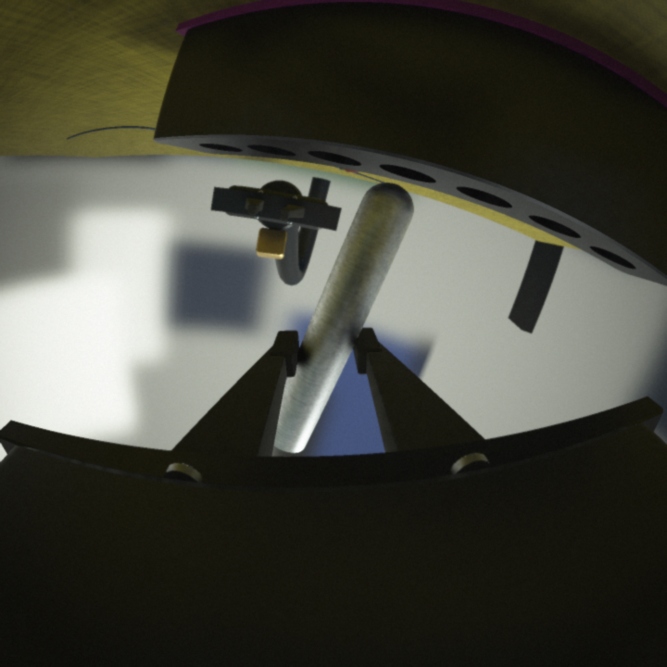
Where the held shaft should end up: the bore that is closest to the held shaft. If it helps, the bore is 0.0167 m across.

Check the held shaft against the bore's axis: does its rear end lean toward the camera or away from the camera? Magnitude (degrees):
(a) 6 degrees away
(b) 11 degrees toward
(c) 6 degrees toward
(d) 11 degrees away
c
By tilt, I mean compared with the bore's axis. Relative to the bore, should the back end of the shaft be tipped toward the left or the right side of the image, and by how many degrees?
Toward the right side, 8 degrees
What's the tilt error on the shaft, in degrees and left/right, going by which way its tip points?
8° right
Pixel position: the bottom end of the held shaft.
[397, 185]
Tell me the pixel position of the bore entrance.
[407, 173]
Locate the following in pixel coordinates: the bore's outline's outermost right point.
[435, 182]
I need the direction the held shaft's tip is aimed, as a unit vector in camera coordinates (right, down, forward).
[0.38, -0.87, -0.31]
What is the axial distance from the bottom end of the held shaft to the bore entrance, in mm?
4.3 mm
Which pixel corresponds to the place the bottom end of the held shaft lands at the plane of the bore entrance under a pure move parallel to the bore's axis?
[401, 171]
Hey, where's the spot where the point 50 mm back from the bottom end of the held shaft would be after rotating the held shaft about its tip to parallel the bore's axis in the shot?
[353, 342]
